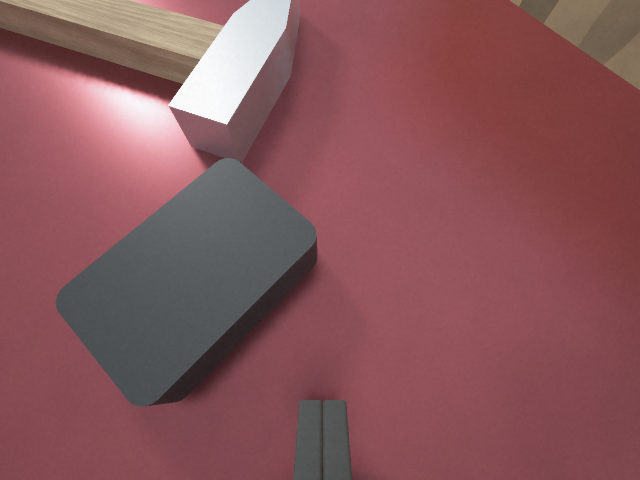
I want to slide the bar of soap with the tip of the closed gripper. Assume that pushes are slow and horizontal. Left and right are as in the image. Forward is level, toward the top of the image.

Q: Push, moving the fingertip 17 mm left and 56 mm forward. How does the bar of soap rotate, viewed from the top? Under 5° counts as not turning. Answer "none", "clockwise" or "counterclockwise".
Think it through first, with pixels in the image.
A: The push goes from (322, 421) to (278, 257).
In the image, it goes mostly up.
The center of mass is at (201, 274).
The push's line passes right of the center of mass.
Pushing up, right of the center of mass, turns it counterclockwise.
Answer: counterclockwise

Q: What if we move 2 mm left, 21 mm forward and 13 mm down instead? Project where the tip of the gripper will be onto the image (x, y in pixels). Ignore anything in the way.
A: (316, 354)

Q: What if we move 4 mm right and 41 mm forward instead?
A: (333, 295)

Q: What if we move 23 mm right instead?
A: (393, 421)
